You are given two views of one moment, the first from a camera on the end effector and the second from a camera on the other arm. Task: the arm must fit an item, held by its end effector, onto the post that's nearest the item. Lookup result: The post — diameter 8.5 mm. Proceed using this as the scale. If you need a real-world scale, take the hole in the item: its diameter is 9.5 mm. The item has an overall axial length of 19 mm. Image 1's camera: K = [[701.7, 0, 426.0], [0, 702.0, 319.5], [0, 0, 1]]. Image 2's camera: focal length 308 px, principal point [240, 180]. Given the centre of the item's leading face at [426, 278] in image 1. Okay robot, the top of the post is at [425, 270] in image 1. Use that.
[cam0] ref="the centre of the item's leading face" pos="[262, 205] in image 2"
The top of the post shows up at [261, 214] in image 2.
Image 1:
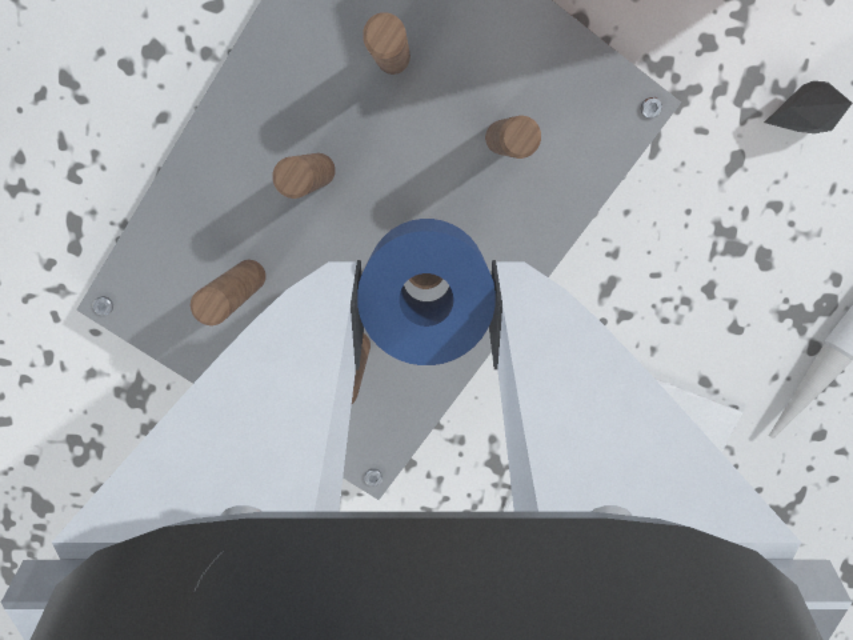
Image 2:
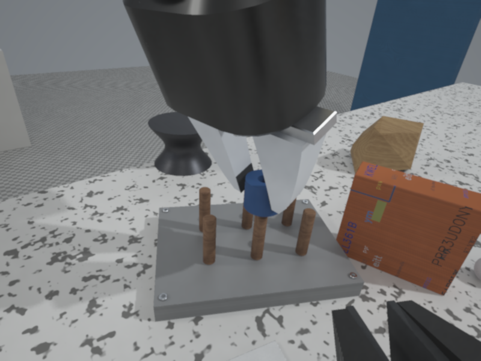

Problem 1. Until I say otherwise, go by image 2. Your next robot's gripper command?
It's lined up and straight, so guide it straight on.
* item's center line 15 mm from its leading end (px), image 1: [426, 294]
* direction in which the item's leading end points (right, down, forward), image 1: [0.00, -0.25, 0.97]
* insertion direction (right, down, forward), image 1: [0.00, -0.25, 0.97]
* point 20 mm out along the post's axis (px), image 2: [264, 187]
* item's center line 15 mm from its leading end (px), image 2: [264, 185]
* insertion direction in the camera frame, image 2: [-0.06, 0.86, 0.50]
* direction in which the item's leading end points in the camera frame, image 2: [-0.06, 0.86, 0.50]
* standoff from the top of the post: 7 mm
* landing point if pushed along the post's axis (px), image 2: [261, 214]
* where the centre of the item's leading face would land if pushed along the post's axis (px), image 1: [426, 272]
